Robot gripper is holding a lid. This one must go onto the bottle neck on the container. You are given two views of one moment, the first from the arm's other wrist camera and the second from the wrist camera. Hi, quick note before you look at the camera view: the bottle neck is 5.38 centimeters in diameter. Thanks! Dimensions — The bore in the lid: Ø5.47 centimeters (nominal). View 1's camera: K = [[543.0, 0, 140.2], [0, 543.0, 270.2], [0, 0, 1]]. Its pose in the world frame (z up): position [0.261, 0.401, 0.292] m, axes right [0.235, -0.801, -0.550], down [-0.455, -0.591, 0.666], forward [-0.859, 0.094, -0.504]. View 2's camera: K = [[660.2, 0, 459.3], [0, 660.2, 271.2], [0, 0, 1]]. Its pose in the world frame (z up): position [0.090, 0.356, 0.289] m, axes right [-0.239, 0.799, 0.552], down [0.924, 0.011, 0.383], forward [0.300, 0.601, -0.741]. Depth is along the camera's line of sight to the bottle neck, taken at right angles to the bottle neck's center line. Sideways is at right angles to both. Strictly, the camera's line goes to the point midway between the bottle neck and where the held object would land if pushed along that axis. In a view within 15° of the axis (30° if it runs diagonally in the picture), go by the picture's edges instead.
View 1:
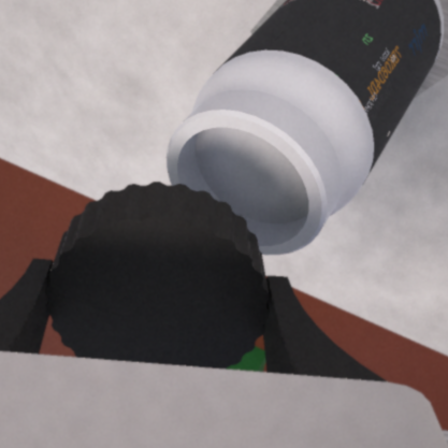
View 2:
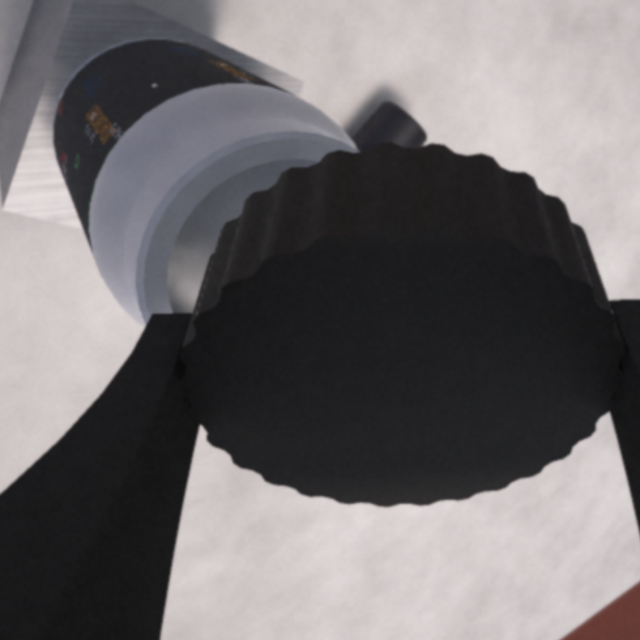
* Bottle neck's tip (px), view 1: [239, 191]
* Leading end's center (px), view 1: [159, 272]
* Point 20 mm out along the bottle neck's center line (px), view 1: [207, 232]
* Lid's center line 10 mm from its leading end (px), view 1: [157, 295]
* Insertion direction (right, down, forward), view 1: [0.55, -0.67, 0.50]
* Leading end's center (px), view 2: [406, 308]
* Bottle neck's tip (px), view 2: [288, 270]
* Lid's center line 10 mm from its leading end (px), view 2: [407, 357]
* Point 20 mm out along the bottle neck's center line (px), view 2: [330, 315]
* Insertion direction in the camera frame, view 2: [-0.55, -0.38, 0.74]
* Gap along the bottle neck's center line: 35.4 mm
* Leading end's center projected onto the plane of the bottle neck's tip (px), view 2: [316, 230]
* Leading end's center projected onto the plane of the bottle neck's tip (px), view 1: [218, 198]
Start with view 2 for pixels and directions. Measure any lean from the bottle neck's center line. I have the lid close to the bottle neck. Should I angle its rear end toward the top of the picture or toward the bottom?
Top
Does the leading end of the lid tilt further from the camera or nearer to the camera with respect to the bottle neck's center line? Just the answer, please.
Further
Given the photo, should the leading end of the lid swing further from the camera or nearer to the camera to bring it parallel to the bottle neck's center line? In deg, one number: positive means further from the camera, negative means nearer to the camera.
-3.8
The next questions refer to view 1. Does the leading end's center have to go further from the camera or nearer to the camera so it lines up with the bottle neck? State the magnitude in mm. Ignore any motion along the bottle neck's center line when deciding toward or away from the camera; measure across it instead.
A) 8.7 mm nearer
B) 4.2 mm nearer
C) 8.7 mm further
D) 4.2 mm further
A
